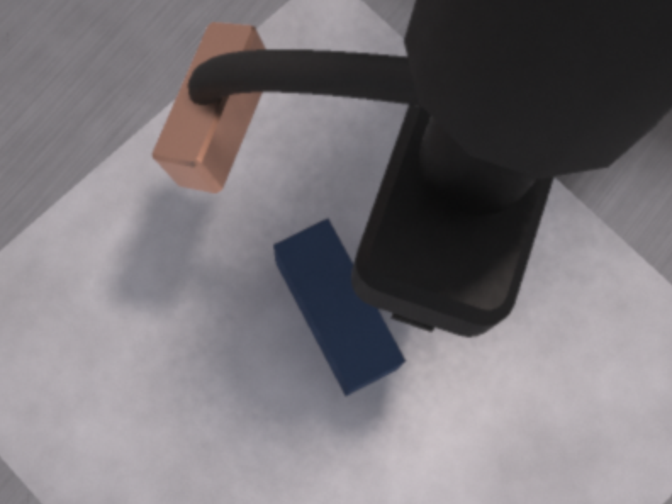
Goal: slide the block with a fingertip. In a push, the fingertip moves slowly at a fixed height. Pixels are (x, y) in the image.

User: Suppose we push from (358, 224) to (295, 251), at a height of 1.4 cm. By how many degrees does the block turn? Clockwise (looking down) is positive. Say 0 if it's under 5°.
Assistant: -32
